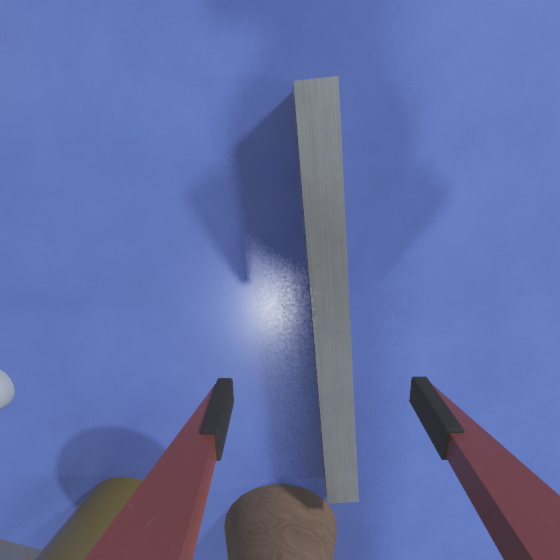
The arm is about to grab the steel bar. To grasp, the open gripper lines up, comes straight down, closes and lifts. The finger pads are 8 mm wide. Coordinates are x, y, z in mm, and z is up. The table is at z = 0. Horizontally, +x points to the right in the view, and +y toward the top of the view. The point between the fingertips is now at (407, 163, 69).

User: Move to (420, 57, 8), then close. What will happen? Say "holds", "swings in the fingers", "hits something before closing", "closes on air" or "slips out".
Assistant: swings in the fingers

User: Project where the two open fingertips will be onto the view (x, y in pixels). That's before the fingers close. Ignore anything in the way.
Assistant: (274, 479) and (380, 479)
